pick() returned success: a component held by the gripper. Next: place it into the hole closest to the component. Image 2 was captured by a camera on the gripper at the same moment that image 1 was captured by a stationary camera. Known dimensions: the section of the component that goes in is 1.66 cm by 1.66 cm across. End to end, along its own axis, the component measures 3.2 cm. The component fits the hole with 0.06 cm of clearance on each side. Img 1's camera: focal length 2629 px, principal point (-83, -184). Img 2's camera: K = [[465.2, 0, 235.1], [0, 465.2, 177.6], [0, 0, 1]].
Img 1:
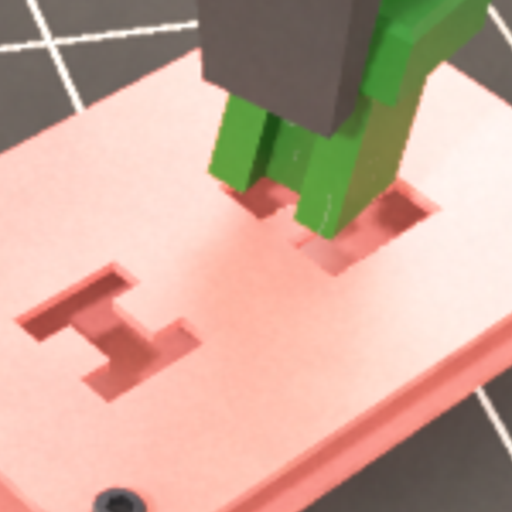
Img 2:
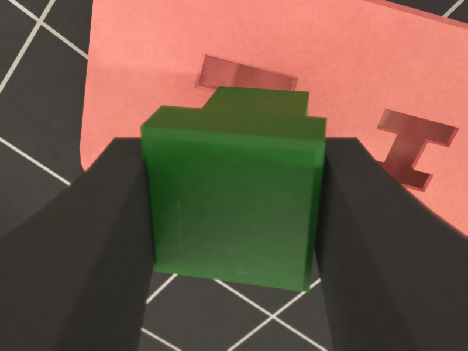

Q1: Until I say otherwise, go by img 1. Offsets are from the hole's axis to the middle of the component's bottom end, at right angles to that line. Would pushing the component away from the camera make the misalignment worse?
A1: No
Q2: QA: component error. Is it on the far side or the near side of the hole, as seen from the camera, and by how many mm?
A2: Near side, 4 mm
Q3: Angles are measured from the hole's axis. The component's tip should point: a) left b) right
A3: b
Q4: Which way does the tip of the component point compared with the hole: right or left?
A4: Left
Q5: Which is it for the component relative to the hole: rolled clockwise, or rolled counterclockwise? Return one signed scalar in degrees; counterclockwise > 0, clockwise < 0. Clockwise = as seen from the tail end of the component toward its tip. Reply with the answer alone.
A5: 14
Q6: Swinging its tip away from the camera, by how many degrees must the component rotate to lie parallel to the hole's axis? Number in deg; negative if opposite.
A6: 7
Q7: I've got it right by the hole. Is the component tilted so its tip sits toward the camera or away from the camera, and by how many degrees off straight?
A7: Tip toward the camera, 7°
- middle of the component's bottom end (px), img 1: (300, 181)
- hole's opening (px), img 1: (330, 198)
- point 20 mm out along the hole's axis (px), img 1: (353, 67)
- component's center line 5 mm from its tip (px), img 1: (310, 147)
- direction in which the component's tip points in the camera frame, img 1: [-0.16, 0.86, 0.48]
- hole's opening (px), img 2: (238, 109)
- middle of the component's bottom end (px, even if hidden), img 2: (262, 129)
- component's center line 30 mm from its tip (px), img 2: (230, 210)
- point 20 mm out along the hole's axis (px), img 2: (233, 156)
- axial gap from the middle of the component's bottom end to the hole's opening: 5 mm
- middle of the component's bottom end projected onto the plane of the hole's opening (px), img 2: (262, 119)
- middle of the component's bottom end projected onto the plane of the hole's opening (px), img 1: (295, 212)
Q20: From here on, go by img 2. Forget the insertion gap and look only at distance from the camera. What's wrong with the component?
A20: Too far from the camera.
